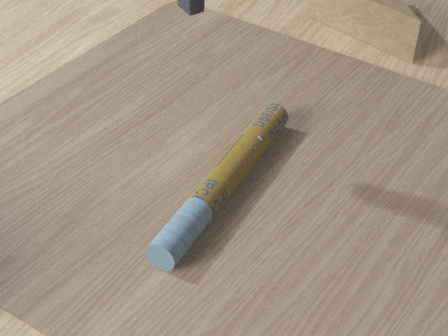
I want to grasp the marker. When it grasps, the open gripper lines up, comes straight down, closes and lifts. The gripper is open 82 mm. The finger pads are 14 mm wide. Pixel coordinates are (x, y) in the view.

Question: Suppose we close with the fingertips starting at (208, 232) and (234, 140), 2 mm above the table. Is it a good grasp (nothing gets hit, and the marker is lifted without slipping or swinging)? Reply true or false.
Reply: false
